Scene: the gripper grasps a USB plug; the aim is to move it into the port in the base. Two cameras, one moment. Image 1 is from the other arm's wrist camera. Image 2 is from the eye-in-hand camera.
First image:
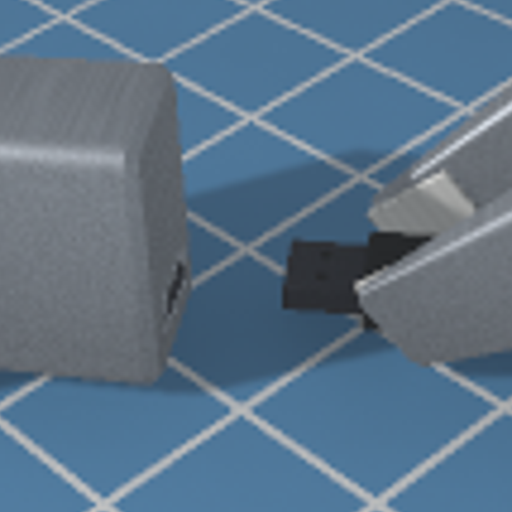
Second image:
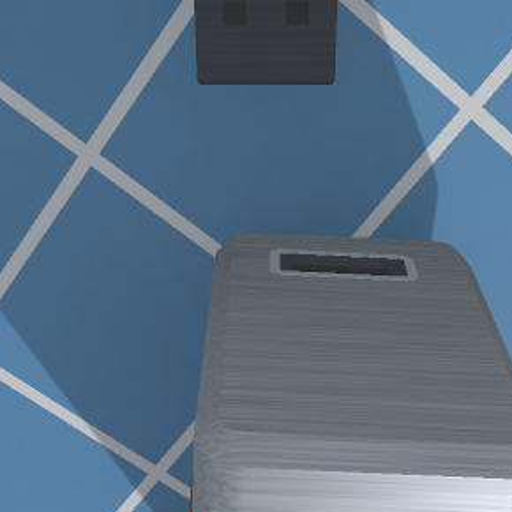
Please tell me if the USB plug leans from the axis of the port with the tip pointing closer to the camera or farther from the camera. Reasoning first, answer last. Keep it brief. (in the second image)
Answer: If it were straight, the USB plug would be seen about 78° from end-on
It's seen about 80° from end-on
Its tail end leans 80 - 78 = 2° farther from the camera, so its tip points closer to the camera
Answer: closer
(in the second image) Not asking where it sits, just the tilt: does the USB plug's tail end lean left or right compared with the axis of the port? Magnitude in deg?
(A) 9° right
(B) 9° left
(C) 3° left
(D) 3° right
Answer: C
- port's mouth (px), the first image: (174, 289)
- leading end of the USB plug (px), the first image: (286, 274)
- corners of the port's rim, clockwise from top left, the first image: (181, 253), (183, 276), (166, 327), (164, 303)
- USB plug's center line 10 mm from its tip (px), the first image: (351, 278)
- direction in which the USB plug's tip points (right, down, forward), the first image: [-0.97, -0.08, 0.23]
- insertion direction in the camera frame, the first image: [-0.95, -0.09, 0.29]
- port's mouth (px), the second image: (342, 264)
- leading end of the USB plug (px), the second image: (265, 80)
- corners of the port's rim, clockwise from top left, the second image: (279, 252), (403, 259), (408, 277), (279, 270)
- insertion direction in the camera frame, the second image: [-0.05, 0.82, 0.57]
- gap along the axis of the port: 16.0 mm
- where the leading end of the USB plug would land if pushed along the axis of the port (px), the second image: (257, 253)
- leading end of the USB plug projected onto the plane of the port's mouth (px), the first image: (186, 265)
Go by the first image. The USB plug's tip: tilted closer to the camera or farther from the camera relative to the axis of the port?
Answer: closer
